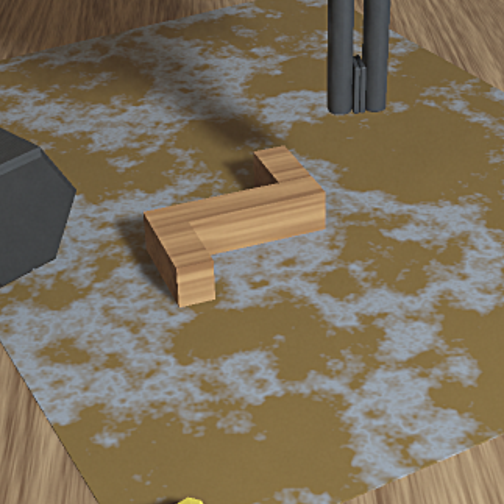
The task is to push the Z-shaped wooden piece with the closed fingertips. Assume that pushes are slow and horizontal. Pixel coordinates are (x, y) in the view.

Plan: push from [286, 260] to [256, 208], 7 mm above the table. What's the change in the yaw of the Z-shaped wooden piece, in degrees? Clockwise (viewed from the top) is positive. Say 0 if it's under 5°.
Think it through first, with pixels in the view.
In the view, it goes mostly up.
The center of mass is at [235, 220]. Projected to the push's height, it's at [235, 227].
The push's line passes right of the center of mass.
Pushing up, right of the center of mass, turns it counterclockwise.
Answer: -19
